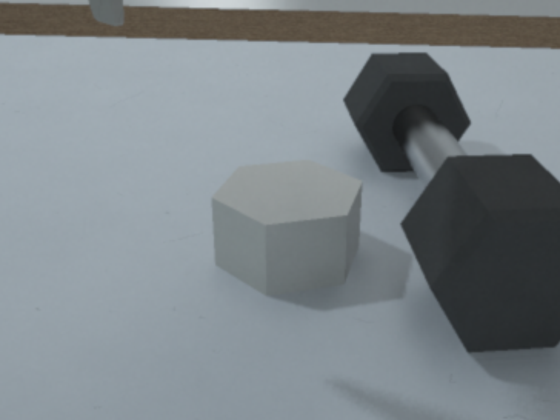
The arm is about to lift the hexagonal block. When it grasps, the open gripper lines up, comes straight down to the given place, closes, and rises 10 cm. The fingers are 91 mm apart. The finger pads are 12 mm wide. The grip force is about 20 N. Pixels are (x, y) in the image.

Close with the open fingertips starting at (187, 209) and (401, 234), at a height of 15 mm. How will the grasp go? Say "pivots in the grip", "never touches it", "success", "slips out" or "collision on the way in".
success
